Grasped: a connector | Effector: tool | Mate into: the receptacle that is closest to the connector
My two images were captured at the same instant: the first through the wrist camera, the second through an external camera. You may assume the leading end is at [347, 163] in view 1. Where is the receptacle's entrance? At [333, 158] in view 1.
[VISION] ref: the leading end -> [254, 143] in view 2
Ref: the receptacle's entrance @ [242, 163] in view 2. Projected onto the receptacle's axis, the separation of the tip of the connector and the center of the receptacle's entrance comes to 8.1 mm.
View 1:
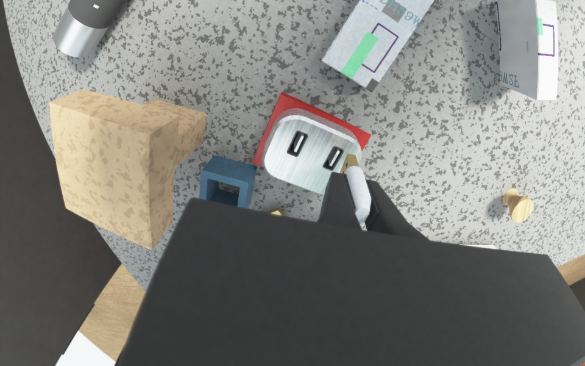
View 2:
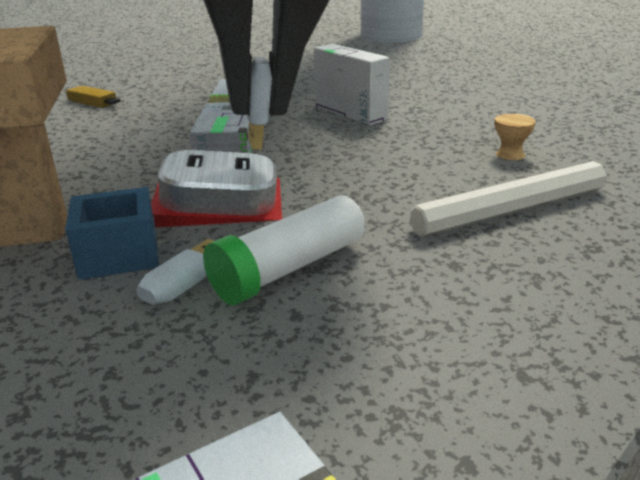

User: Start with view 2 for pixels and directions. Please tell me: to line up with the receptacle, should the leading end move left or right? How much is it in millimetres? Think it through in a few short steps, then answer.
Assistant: Leading end at [254, 143], receptacle at [242, 163]
Gap along the axis ≈ 8.1 mm
Pushed straight in, it lands at [254, 160]
Its miss has a component of 11.6 px right
Scale that way ≈ 2.24 px/mm
Offset = 11.6 / 2.24 = 5.2 mm
So: Left, 5.2 mm
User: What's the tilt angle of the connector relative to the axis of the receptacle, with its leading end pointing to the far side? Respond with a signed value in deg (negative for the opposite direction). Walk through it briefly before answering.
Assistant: If it were straight, the connector would be seen about 70° from end-on
It's seen about 65° from end-on
Its rear end leans 70 - 65 = 5° to the near side, so its leading end points to the far side
So: 5
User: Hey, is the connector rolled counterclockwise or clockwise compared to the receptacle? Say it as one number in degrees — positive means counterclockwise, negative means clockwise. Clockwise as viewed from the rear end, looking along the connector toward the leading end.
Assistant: 10
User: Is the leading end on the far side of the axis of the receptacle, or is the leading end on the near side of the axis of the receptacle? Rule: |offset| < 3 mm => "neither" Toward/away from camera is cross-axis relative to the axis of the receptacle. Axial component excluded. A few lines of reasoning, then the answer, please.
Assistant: View 2: leading end at [254, 143], receptacle at [242, 163]
View 1: leading end at [347, 163], receptacle at [333, 158]
Let g be the gap along the axis, d the offset away from view 2's camera, and s the offset to the right in view 2
s ≈ 5.2 mm
In view 2 it looks 9.0 mm out along the axis: 0.93 g + 0.38 d = 9.0
In view 1 it looks 4.1 mm out along the axis: 0.48 g - 0.68 d + 0.56 s = 4.1
Solving: g = 8.1 mm, d = 3.9 mm
So: Far side
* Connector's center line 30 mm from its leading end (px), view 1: [357, 203]
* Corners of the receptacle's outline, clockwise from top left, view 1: [334, 146], [343, 150], [332, 169], [323, 166]
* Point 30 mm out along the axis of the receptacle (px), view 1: [340, 190]
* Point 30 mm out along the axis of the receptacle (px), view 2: [244, 97]
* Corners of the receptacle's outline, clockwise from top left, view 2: [237, 157], [248, 158], [248, 169], [236, 168]
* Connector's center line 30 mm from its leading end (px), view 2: [259, 78]
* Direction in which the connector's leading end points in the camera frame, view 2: [-0.13, 0.83, 0.54]
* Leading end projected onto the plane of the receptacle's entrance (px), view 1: [345, 156]
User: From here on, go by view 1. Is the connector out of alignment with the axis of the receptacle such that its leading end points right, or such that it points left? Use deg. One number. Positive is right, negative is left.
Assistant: 2
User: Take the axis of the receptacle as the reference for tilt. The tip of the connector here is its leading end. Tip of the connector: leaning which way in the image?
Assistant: Right
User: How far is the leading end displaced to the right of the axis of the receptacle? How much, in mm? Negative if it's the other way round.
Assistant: 6.4
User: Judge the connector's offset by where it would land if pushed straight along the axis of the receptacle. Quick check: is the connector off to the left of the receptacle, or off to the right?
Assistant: It's off to the right.
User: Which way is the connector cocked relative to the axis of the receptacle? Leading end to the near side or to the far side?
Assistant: Near side
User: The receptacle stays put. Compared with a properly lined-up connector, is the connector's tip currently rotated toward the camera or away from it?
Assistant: The tip is rotated 4° toward the camera.
